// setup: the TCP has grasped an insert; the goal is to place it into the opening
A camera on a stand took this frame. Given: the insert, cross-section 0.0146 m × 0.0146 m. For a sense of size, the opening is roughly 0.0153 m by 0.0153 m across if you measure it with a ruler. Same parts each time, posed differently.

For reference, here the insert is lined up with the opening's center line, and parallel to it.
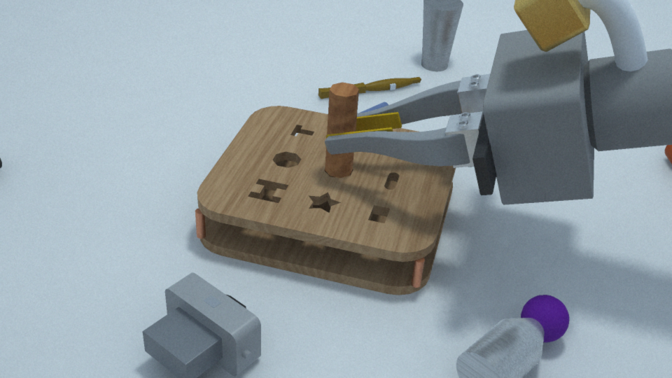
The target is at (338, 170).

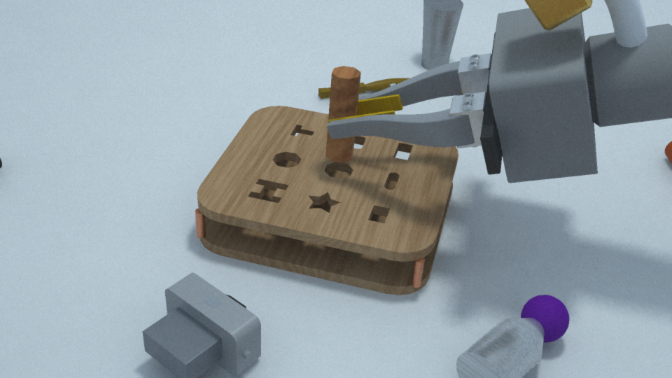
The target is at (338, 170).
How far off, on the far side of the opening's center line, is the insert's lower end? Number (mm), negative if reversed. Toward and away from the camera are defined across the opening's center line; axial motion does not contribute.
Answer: 5.2
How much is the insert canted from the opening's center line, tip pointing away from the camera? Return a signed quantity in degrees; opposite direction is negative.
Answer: -2

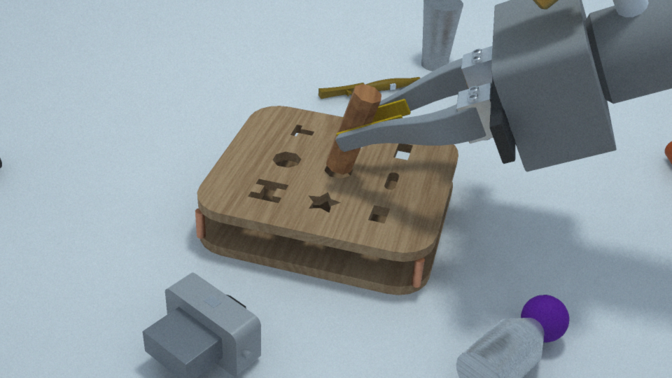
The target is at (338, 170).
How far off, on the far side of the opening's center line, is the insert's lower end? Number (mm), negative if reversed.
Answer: 0.0
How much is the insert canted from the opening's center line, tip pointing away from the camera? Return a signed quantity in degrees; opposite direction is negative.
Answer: 6
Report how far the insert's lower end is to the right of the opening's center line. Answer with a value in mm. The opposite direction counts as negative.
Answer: -0.1

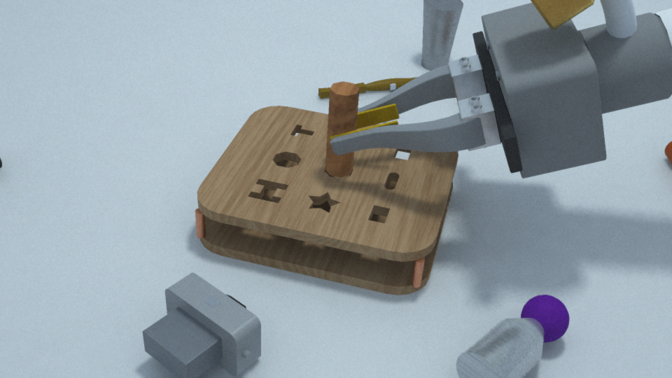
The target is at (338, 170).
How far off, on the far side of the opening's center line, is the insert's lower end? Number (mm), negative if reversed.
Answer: 0.0
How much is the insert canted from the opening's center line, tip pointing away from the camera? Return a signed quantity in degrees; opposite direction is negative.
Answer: -1
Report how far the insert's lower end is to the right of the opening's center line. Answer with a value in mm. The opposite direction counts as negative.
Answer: 0.1

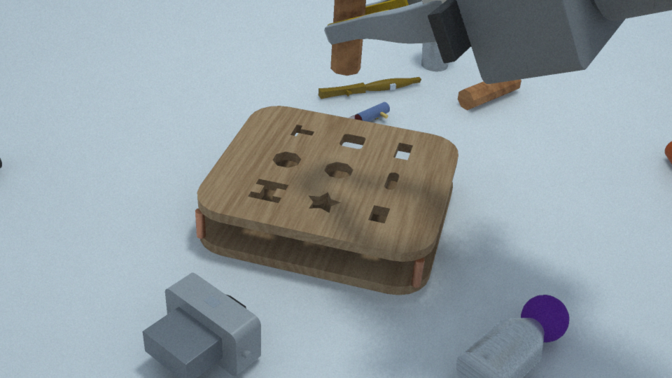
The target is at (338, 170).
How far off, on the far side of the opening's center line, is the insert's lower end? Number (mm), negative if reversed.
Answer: 3.5
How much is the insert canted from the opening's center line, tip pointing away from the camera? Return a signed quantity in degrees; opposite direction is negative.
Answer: 0

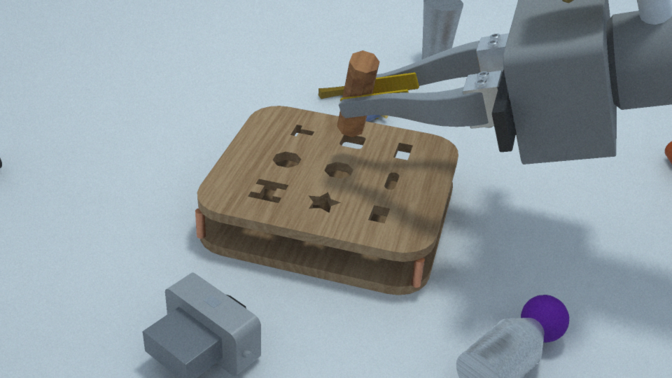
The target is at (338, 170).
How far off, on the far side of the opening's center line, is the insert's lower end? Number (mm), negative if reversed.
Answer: 12.5
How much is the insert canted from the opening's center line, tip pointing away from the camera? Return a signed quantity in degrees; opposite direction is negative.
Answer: 18
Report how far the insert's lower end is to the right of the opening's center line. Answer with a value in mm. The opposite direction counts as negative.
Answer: 5.0

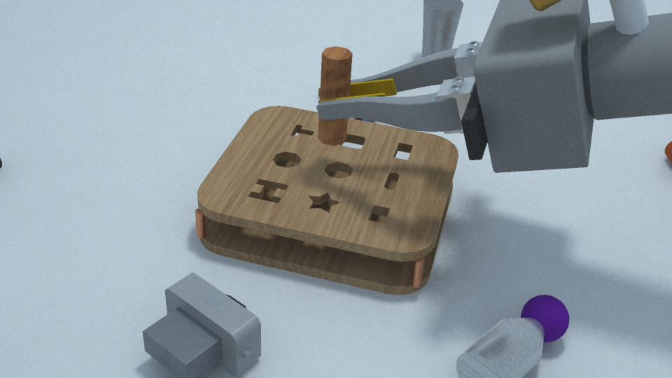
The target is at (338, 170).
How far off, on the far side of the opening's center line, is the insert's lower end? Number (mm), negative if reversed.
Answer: 1.6
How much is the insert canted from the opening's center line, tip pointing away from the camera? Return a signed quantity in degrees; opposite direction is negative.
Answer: 0
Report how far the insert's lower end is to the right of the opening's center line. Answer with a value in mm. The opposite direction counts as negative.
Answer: -4.8

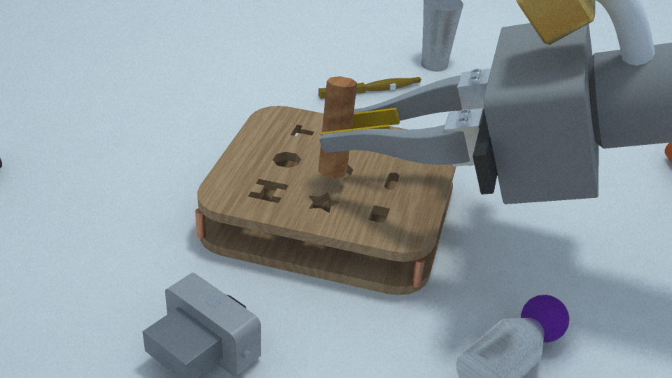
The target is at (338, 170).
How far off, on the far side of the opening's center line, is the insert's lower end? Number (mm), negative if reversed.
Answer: -14.8
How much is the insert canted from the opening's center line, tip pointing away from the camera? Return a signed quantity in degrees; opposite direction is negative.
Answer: -9
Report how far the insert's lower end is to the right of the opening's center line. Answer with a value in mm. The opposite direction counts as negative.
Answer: -3.3
